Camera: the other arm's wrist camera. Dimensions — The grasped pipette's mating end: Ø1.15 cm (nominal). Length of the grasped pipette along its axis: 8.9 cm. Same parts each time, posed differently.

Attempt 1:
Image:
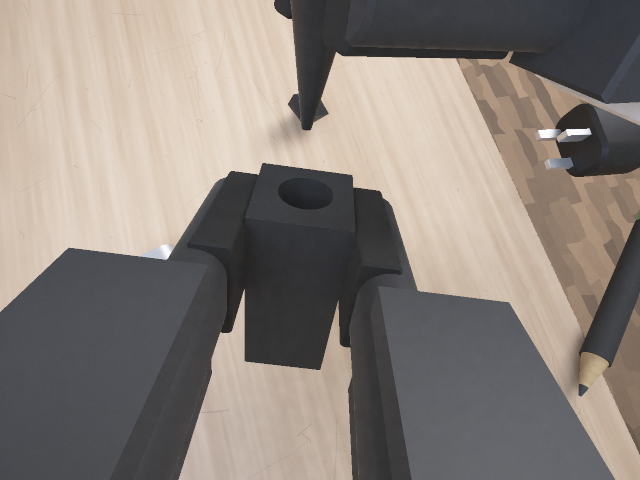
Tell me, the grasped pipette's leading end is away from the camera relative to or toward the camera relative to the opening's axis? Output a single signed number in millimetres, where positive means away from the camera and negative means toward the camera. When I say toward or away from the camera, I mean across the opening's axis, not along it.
6.2
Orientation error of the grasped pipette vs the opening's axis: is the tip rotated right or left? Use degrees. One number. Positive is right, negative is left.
0
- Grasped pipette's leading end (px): (306, 127)
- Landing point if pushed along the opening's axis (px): (300, 178)
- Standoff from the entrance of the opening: 13.1 mm

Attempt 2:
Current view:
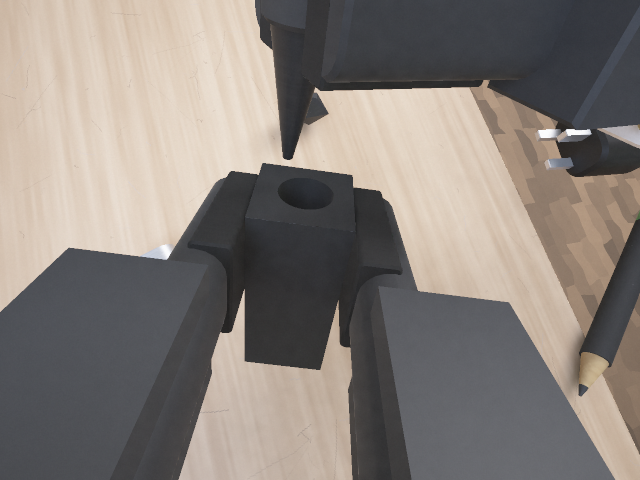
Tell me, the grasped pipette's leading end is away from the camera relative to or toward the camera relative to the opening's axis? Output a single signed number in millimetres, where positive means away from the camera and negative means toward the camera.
2.7
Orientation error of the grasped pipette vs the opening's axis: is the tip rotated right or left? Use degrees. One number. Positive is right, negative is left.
-1
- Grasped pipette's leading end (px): (287, 157)
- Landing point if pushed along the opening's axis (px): (285, 184)
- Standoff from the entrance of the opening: 7.2 mm

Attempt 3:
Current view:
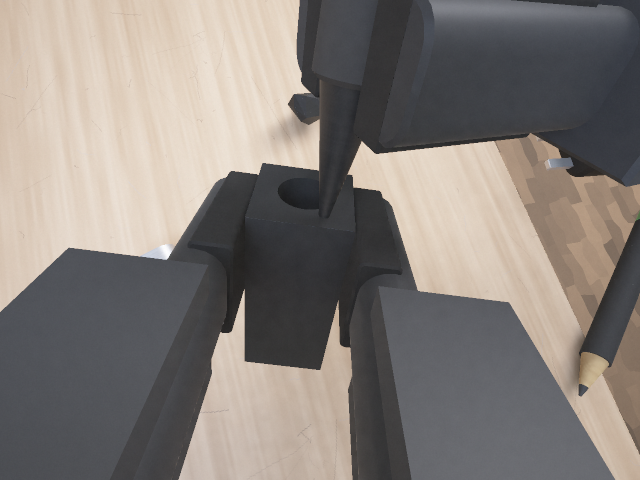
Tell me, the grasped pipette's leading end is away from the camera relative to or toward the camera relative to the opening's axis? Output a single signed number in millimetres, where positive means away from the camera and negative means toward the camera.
-9.3
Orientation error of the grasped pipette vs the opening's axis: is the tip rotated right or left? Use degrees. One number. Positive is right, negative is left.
-2
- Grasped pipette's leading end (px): (323, 215)
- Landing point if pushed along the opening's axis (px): (323, 219)
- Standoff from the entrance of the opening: 1.0 mm

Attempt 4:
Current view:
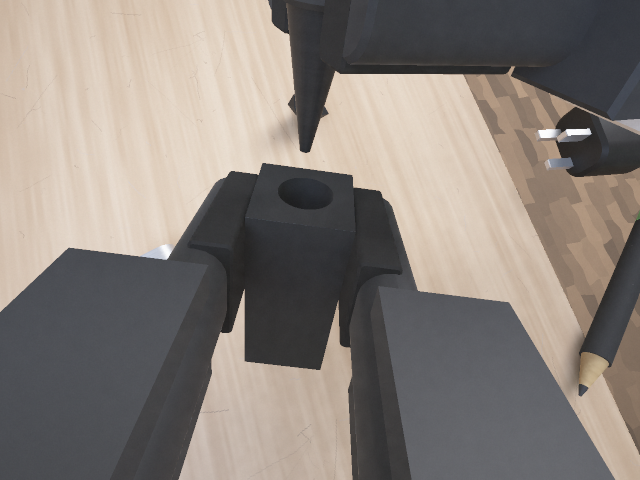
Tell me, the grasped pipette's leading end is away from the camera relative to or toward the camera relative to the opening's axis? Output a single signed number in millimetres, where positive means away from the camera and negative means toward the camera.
-0.7
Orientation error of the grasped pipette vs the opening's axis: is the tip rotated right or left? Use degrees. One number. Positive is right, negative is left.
1
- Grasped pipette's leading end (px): (305, 150)
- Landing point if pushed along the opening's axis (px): (299, 193)
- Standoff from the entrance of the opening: 11.2 mm

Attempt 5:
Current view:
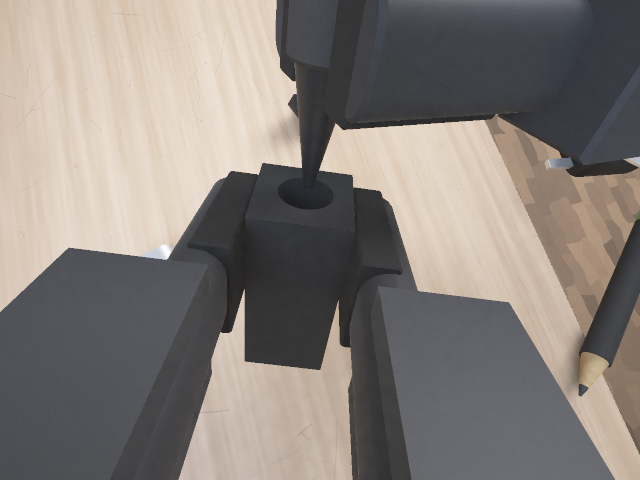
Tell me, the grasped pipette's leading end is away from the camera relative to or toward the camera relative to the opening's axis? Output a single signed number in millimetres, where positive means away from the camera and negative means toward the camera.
0.0
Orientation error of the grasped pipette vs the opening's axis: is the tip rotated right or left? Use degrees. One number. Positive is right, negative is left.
0
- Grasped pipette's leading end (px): (308, 186)
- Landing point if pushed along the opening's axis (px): (307, 193)
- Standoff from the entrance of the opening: 1.9 mm

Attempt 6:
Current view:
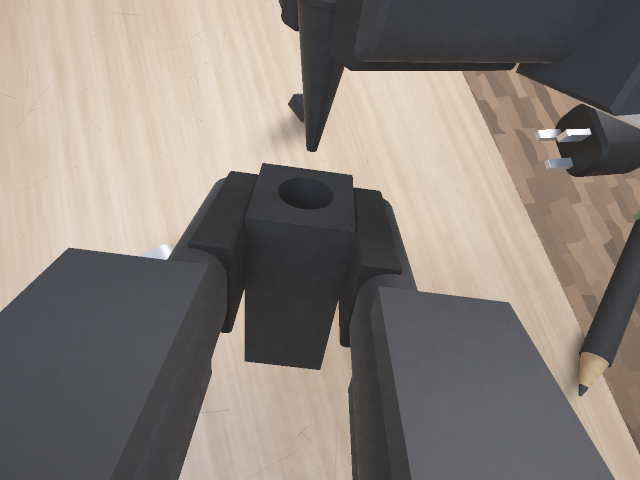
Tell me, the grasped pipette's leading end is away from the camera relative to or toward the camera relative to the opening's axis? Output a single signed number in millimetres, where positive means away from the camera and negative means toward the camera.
0.0
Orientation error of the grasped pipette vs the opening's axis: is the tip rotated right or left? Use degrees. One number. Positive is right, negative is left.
0
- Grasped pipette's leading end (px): (311, 149)
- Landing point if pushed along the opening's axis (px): (305, 192)
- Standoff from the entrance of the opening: 11.2 mm

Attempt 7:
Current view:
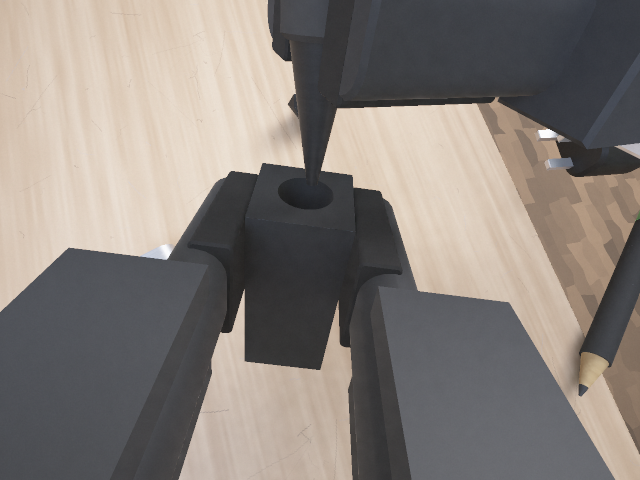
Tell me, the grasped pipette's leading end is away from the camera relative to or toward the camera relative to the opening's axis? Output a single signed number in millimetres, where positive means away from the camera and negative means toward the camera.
-5.1
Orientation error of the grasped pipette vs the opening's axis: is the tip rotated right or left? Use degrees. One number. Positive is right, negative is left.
4
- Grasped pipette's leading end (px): (312, 183)
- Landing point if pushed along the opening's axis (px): (308, 205)
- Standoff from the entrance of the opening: 5.8 mm

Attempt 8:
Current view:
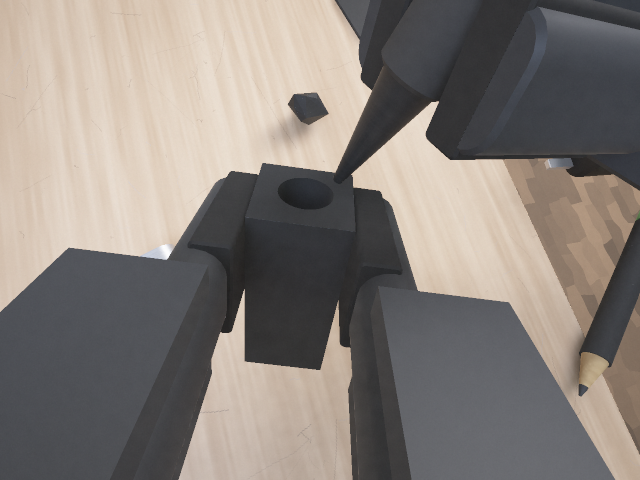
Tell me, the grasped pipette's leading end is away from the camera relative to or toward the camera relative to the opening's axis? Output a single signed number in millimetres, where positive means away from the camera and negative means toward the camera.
1.5
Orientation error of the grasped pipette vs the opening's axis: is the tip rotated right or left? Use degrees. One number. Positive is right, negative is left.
-21
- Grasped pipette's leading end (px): (337, 180)
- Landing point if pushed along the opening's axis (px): (334, 194)
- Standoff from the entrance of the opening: 3.8 mm
